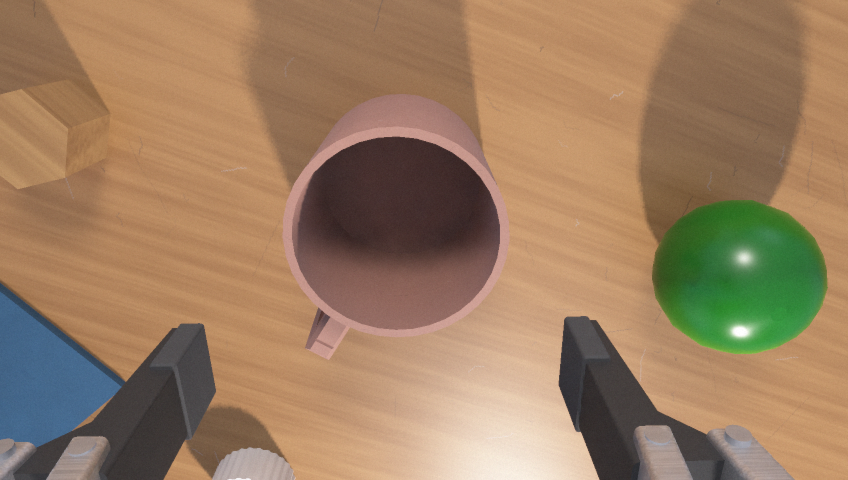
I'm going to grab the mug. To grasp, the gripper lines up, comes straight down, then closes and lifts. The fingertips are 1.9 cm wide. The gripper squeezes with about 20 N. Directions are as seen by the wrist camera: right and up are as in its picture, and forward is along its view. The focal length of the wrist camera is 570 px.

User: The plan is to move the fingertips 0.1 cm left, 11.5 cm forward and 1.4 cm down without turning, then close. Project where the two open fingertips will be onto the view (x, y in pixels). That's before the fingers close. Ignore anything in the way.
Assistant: (299, 338) and (499, 334)

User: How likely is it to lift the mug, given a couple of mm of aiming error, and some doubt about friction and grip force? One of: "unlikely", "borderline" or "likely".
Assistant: likely

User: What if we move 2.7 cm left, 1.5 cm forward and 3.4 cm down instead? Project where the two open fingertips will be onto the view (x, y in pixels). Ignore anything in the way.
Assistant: (137, 463) and (457, 457)

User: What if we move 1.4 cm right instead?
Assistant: (263, 358) and (613, 351)
